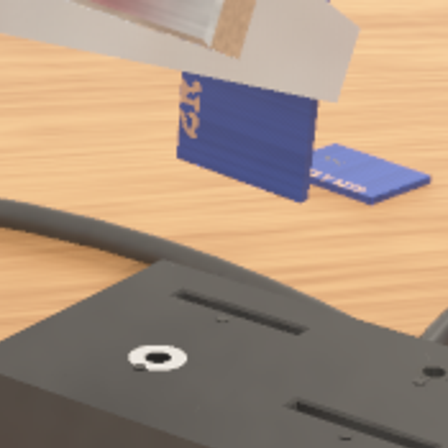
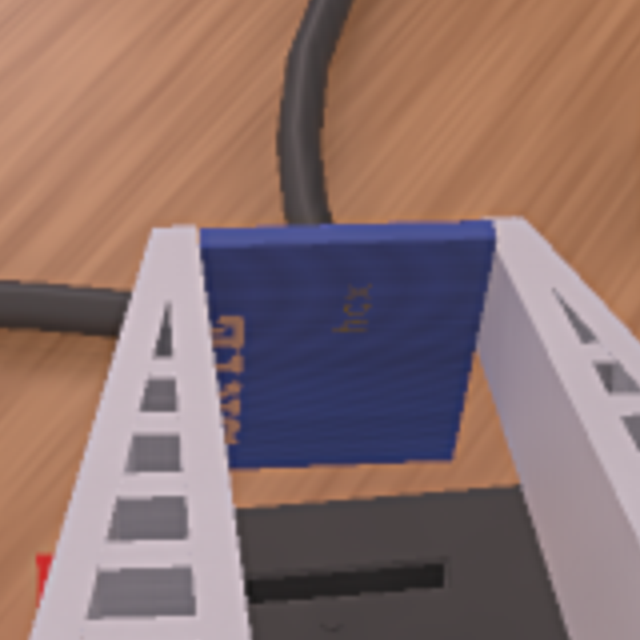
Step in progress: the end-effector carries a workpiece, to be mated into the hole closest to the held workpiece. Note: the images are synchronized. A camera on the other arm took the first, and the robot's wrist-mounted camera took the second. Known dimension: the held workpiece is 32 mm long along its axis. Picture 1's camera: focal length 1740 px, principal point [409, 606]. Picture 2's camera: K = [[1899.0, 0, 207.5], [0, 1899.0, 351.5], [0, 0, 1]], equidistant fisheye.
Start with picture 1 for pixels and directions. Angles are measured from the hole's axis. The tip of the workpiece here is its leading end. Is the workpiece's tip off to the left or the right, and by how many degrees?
The left, 3.2°
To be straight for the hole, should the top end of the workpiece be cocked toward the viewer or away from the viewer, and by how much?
Away from the viewer, 2.9°
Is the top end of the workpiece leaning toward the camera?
Yes
